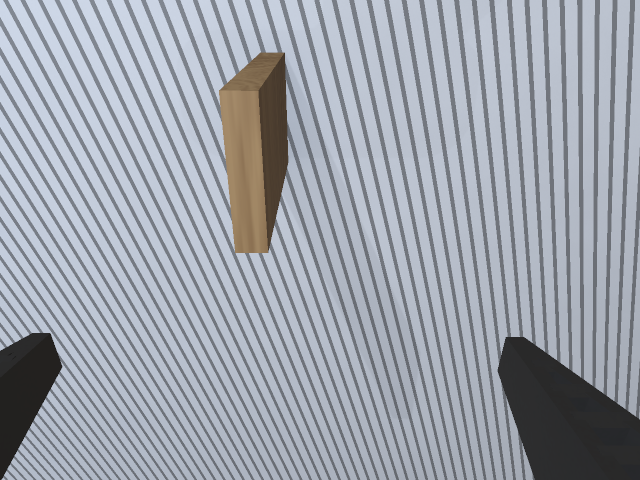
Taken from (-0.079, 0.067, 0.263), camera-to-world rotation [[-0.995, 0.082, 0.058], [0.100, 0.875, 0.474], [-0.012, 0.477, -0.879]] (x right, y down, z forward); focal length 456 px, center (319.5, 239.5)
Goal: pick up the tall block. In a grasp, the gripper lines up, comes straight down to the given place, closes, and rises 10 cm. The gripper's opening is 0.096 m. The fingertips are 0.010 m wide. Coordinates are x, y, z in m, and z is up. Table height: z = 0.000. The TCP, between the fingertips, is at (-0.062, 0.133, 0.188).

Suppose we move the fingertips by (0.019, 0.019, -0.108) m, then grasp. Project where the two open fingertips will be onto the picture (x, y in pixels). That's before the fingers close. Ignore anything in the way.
(158, 219) and (373, 220)

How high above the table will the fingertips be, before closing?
0.080 m

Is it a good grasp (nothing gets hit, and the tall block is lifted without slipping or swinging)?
Yes

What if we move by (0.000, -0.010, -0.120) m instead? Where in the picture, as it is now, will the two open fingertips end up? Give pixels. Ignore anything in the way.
(190, 142) and (410, 143)

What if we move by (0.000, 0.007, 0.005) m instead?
(55, 391) and (507, 395)
